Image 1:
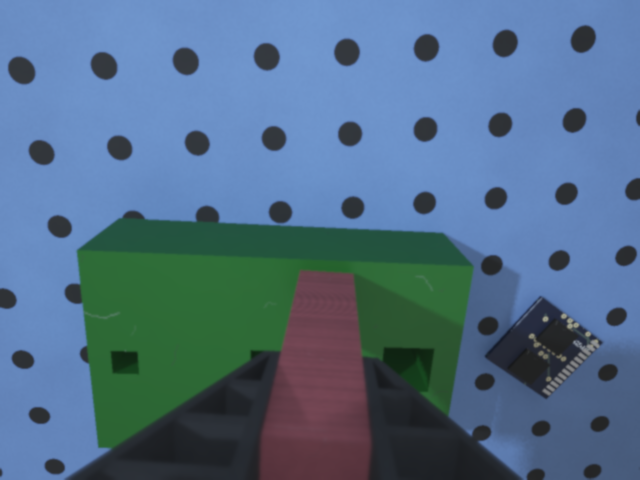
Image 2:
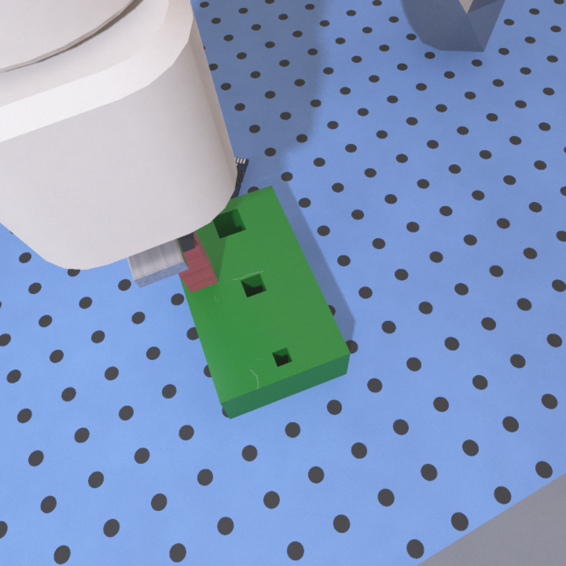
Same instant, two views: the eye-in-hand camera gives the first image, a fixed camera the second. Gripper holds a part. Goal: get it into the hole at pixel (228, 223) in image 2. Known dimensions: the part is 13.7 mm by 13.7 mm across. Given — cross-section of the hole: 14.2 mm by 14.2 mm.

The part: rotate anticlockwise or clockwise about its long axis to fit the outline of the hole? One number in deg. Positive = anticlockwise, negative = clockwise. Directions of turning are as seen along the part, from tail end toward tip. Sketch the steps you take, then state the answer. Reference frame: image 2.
Across its tip, its midline runs from (186, 280) to (213, 270)
Matched to the hole, that would run from (186, 280) to (213, 270)
So it's rolled about 0°
Final answer: 0
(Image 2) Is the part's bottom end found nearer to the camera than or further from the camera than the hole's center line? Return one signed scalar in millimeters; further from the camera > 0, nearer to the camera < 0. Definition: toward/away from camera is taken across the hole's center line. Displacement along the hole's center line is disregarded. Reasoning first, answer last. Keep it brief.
Image 2: tip at (200, 275), hole at (228, 223)
Image 1: tip at (325, 296), hole at (406, 370)
Let g be the gap along the axis, d the offset away from image 2's camera, and s the offset to the right in image 2
s ≈ -21.3 mm
In image 2 it looks -21.0 mm out along the axis: 0.58 g + 0.81 d + 0.06 s = -21.0
In image 1 it looks -13.5 mm across the axis (right is positive): 0.9 d - 0.43 s = -13.5
Solving: g = 1.2 mm, d = -25.2 mm
Final answer: -25.2
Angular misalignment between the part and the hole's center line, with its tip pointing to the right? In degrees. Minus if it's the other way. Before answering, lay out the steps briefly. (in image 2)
Tip at (200, 275)
20 mm back along its center line: (189, 257)
If it were straight, that would be at (191, 254)
The difference has a component of 2.7 px to the left
At about 2.25 px/mm, that's 2.7 / 2.25 = 1.2 mm
Its tail end leans asin(1.2 / 20) = 3° that way, so its tip points to the right
Final answer: 3
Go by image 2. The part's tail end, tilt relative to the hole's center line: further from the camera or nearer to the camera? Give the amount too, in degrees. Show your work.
If it were straight, the part would be seen about 31° from end-on
It's seen about 27° from end-on
Its tail end leans 31 - 27 = 4° nearer to the camera, so its tip points further from the camera
Final answer: 4° nearer
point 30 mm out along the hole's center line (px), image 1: (433, 446)
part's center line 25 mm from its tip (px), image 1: (322, 339)
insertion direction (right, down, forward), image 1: [-0.05, -0.32, 0.95]
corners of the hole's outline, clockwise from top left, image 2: (211, 217), (237, 208), (246, 229), (219, 238)
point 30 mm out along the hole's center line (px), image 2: (219, 186)
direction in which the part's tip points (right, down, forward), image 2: [0.09, 0.38, 0.92]
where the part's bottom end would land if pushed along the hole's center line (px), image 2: (200, 276)
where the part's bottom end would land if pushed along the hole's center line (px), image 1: (325, 294)
